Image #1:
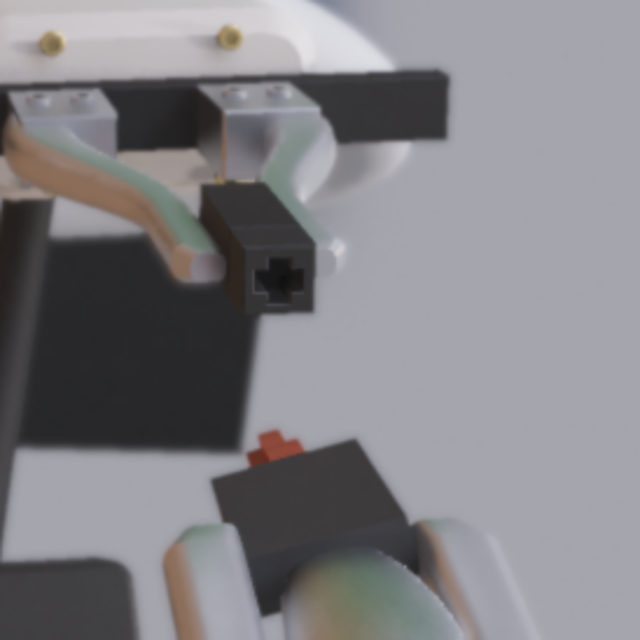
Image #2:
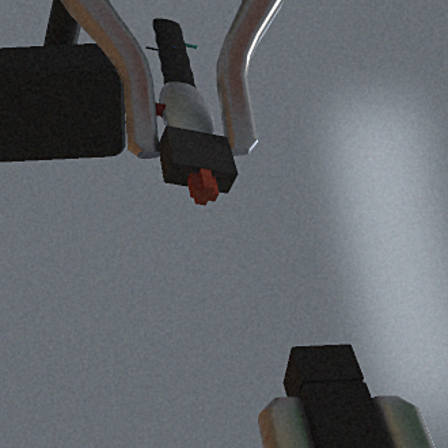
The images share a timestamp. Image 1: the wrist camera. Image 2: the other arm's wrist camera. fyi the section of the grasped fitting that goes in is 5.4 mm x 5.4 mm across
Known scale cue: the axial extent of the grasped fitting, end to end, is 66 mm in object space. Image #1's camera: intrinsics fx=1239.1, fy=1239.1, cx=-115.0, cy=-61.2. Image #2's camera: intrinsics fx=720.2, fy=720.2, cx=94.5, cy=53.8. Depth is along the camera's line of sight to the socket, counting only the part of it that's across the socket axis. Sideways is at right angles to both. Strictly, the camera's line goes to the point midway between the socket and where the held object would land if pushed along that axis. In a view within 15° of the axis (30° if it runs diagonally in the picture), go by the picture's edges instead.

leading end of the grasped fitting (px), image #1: (273, 453)
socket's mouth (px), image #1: (279, 281)
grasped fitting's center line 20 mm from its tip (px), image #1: (347, 593)
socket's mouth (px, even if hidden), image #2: (315, 361)
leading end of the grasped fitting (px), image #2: (205, 196)
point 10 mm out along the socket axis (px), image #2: (298, 309)
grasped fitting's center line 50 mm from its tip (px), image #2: (173, 55)
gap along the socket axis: 36.9 mm
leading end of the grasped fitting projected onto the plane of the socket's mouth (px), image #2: (245, 360)
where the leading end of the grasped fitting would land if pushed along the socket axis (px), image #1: (188, 292)
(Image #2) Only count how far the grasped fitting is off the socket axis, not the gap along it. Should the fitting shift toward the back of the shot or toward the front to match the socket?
Toward the back
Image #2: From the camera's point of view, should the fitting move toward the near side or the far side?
Toward the far side.
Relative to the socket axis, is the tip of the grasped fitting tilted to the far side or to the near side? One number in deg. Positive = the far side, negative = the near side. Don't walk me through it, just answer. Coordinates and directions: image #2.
1
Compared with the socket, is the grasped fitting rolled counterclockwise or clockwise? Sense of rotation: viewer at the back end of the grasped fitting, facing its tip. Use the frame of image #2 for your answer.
counterclockwise
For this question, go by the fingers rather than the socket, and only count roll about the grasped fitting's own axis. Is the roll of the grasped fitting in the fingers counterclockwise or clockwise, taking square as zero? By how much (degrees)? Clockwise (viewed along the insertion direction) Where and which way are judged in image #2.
counterclockwise, 16°
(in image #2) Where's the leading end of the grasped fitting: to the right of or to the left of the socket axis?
left
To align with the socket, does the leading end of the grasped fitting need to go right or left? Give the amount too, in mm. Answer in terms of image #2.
right, 10.8 mm
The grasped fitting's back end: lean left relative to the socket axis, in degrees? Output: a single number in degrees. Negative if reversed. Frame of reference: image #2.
-1
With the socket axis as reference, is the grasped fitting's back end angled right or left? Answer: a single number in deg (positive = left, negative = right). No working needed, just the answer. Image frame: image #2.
-1
